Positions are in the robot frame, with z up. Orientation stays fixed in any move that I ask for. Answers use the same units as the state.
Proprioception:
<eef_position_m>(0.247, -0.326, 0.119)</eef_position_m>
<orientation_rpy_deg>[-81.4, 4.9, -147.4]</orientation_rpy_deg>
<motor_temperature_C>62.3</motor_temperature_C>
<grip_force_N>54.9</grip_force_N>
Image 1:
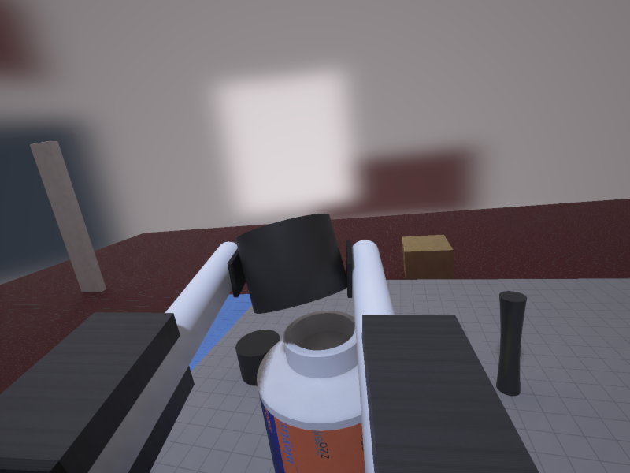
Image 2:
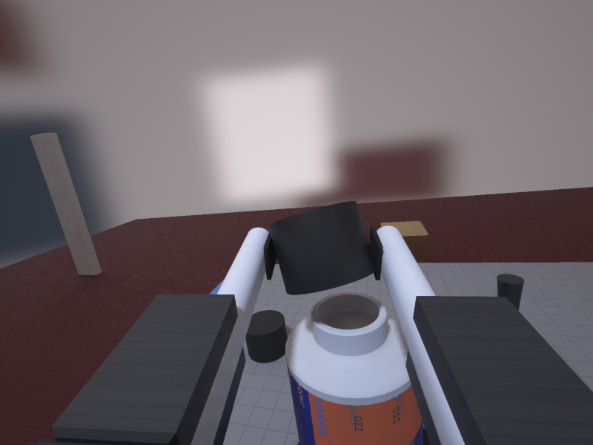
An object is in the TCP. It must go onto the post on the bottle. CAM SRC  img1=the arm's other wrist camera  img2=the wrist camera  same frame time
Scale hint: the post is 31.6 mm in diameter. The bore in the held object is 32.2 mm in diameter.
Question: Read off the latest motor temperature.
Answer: 62.3 C

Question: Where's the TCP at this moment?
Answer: (0.247, -0.326, 0.119)

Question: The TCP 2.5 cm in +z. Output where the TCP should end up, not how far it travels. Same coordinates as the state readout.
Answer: (0.247, -0.326, 0.144)
